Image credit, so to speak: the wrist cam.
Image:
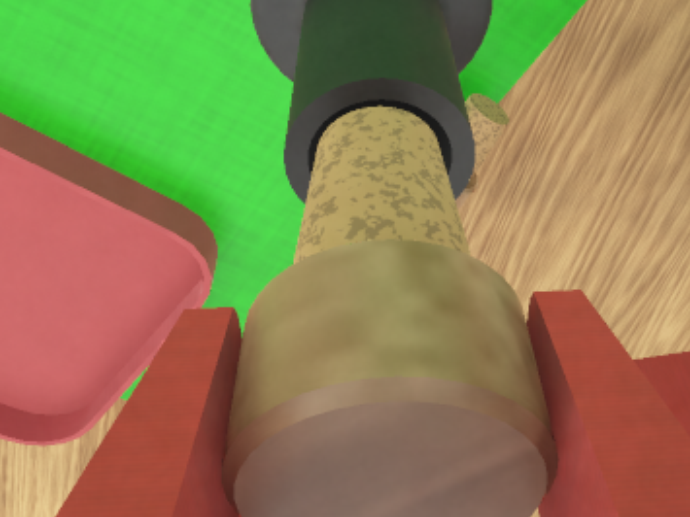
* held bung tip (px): (378, 156)
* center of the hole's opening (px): (380, 160)
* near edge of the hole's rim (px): (377, 99)
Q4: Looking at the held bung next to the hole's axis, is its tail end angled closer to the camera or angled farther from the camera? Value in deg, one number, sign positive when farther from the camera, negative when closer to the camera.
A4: 2
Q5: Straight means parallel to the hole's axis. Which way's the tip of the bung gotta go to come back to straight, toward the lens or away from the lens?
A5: Away
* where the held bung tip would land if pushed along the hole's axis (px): (377, 133)
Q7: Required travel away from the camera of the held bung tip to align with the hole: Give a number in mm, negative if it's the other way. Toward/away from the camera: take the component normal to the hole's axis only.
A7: 4.0
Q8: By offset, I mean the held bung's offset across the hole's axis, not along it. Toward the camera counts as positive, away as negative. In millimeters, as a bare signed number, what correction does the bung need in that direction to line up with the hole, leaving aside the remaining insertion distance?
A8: -4.0
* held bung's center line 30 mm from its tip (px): (388, 405)
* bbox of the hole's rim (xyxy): [308, 99, 451, 214]
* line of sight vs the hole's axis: 38°
